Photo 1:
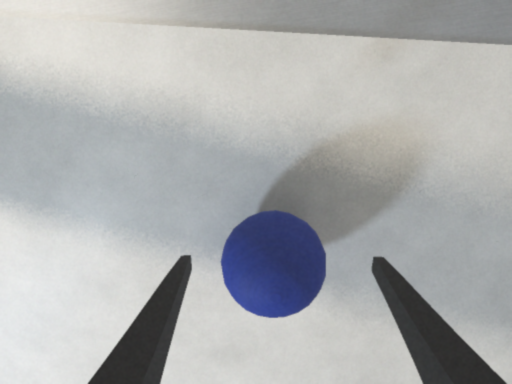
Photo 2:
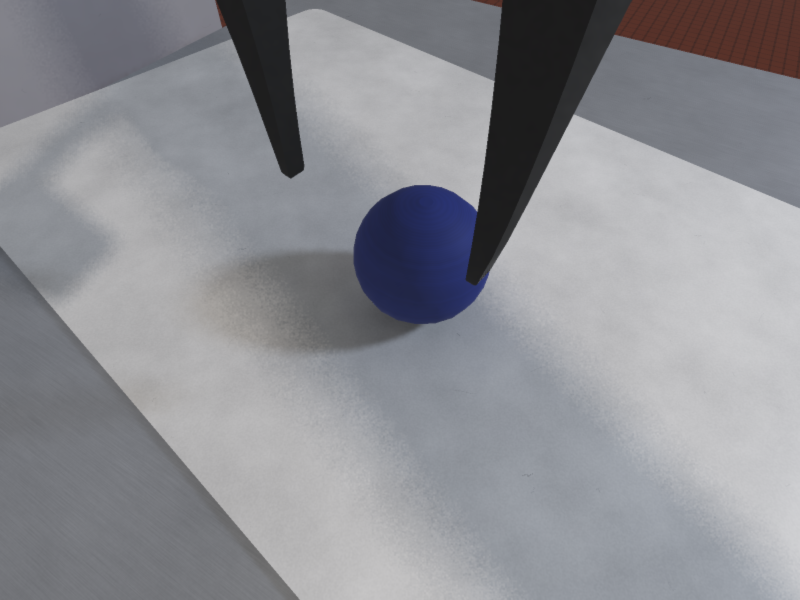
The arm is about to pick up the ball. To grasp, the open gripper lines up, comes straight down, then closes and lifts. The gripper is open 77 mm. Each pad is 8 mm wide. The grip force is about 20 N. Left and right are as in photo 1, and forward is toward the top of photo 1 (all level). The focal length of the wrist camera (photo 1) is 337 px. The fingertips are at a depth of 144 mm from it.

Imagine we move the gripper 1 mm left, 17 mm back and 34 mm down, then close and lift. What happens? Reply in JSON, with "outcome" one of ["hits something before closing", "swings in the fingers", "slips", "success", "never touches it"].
{"outcome": "success"}

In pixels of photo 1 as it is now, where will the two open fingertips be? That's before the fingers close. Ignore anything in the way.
[203, 251] and [346, 252]
